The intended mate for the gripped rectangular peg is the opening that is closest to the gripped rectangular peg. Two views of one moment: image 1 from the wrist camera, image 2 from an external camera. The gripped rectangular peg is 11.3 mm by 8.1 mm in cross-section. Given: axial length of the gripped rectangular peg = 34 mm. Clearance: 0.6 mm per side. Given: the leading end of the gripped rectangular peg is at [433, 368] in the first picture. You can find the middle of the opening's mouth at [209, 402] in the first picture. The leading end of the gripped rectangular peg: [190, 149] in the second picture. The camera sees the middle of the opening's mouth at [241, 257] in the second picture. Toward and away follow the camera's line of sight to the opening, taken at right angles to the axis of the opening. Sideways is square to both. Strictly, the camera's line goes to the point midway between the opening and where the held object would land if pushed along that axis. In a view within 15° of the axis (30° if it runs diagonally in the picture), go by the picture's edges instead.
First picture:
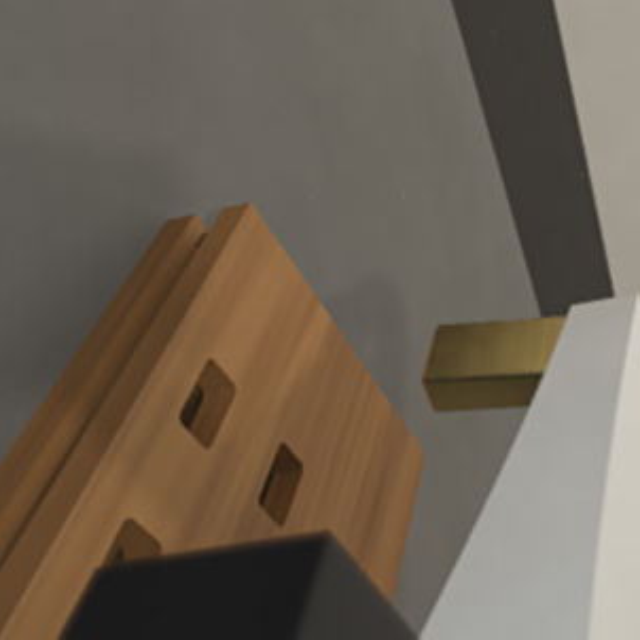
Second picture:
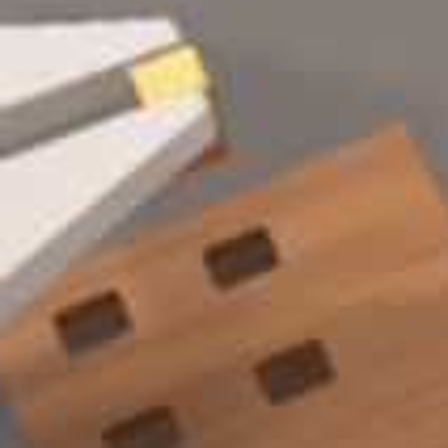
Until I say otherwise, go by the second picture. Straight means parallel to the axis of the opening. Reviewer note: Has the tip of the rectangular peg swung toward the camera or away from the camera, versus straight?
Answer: The tip has swung 8.6° away from the camera.
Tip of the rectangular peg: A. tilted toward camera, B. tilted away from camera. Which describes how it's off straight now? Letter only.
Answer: B
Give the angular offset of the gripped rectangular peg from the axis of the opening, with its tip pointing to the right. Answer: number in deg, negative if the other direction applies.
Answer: -0.3
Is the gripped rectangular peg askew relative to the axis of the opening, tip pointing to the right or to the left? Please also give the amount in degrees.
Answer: 0.3° left
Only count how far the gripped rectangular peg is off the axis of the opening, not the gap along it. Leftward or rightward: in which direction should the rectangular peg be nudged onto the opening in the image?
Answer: Rightward
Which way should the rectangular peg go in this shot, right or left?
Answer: It should go right.
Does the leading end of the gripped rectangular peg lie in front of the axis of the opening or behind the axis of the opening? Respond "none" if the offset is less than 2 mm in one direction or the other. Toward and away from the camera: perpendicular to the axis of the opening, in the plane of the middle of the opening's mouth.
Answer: none
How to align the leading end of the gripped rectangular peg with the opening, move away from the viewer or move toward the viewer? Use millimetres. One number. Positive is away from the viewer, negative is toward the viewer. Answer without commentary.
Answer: -1.3
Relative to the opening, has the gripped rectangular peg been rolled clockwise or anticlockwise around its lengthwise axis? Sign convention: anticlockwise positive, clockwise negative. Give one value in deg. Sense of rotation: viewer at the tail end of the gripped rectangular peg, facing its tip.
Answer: -1.5
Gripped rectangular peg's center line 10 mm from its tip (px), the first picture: [497, 364]
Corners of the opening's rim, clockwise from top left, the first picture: [209, 354], [238, 388], [208, 452], [176, 419]
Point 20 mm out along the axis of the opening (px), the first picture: [321, 383]
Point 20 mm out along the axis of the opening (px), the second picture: [224, 206]
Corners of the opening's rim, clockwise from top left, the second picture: [198, 251], [264, 222], [284, 264], [218, 293]
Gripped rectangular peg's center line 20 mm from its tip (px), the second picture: [177, 107]
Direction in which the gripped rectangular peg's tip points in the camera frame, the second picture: [-0.05, 0.39, 0.92]
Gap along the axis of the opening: 40.4 mm
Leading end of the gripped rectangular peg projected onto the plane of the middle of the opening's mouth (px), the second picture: [226, 256]
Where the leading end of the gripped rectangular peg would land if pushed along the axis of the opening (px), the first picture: [198, 409]
